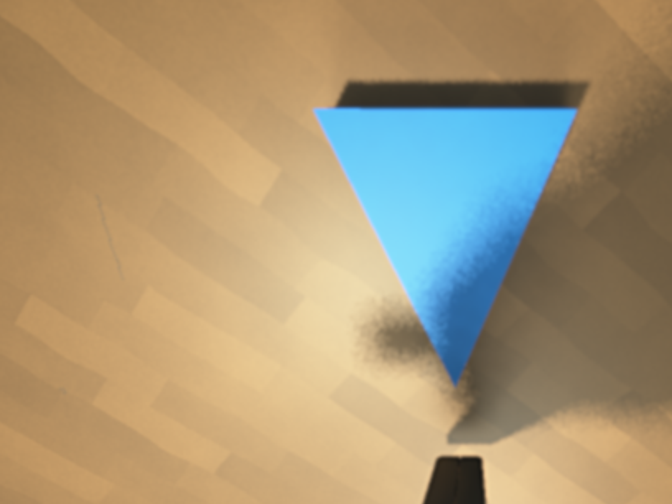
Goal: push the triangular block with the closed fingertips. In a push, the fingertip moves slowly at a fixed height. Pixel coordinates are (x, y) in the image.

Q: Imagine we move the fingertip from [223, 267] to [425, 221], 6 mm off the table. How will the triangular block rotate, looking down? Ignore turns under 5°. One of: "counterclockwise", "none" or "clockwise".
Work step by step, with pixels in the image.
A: In the image, it goes mostly right.
The center of mass is at [451, 211].
The push's line passes through the center of mass.
Pushing right, through the center of mass, slides it with almost no turn.
Answer: none
